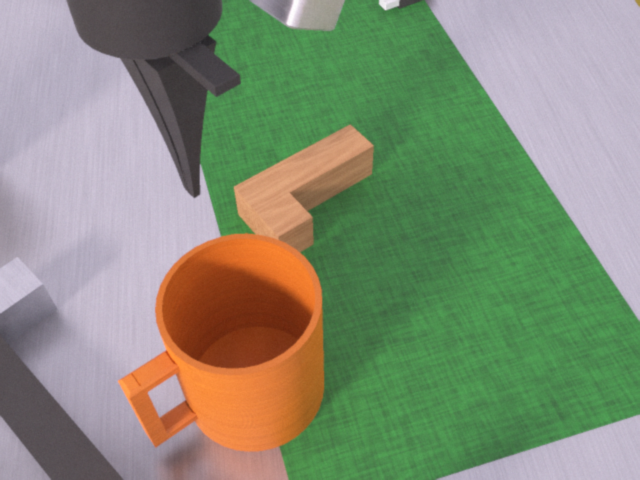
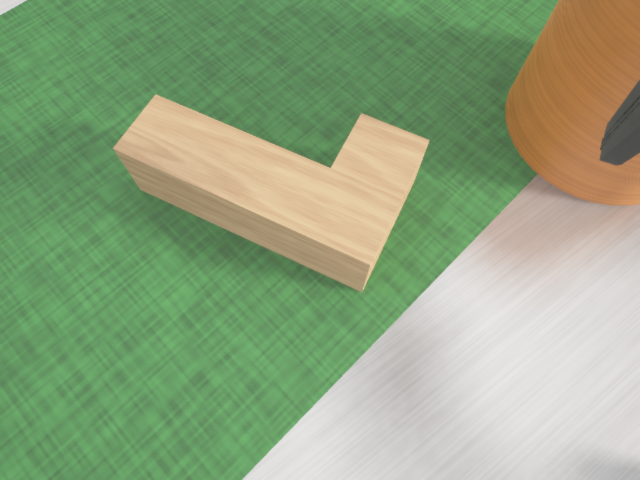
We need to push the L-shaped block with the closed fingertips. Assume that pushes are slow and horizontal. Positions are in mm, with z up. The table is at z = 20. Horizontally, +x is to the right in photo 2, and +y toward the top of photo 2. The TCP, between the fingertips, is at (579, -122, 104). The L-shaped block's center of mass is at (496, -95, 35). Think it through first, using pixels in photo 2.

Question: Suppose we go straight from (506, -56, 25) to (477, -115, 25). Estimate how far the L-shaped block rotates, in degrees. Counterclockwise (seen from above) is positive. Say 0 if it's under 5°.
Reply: Center of mass: (283, 189)
Path: (310, 125) to (236, 247)
Looking along the push, its line passes 8 mm right of the center of mass.
Pushing on the right turns it counterclockwise.
Answer: 36
